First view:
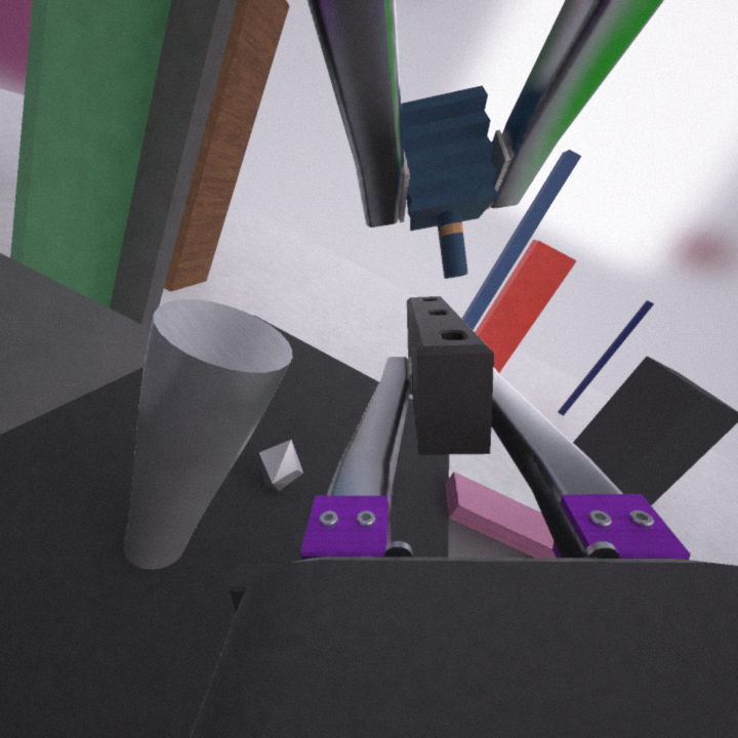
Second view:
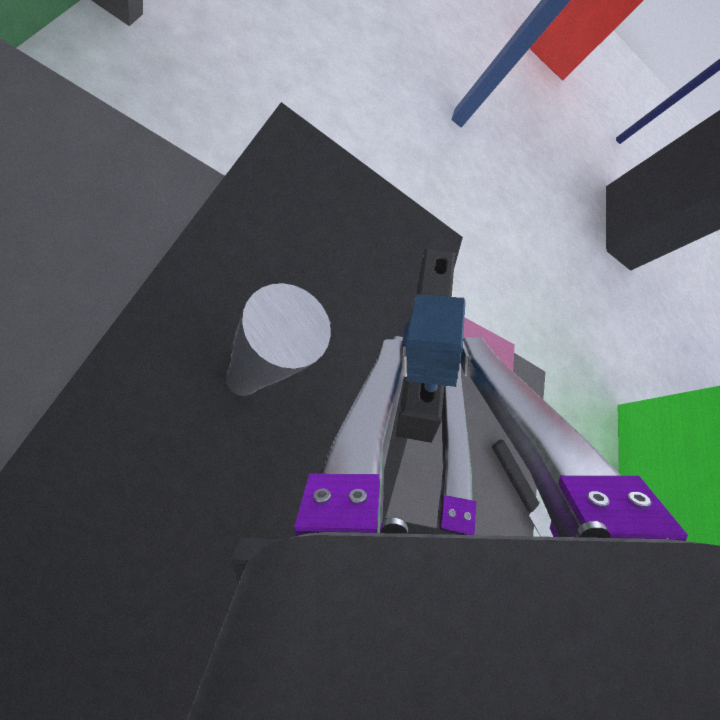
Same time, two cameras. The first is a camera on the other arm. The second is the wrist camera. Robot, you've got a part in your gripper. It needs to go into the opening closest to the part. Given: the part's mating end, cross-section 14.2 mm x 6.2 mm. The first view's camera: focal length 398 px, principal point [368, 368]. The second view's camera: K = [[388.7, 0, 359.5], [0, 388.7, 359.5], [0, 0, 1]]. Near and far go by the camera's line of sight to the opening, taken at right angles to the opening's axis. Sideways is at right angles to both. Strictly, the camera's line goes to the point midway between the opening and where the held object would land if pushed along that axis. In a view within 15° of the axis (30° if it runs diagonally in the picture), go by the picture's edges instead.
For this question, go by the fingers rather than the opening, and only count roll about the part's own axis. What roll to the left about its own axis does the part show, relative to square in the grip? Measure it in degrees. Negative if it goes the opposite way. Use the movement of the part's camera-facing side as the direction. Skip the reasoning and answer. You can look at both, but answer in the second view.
10

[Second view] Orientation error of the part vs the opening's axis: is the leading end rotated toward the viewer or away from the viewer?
toward

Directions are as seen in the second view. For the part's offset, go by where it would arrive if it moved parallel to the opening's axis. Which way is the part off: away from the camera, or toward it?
toward

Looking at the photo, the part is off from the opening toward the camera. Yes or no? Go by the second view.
Yes
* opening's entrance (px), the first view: [453, 334]
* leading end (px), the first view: [455, 276]
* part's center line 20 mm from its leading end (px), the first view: [447, 206]
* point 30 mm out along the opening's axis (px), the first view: [453, 236]
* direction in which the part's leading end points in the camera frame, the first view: [0.16, 0.98, 0.15]
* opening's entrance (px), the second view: [427, 389]
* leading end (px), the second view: [431, 381]
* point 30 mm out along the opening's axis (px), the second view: [436, 360]
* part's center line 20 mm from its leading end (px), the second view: [434, 354]
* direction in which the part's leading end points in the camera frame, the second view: [0.09, 0.64, 0.76]
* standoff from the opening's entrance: 18.6 mm
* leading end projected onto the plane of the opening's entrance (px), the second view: [426, 397]
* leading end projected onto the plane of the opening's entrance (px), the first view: [455, 338]
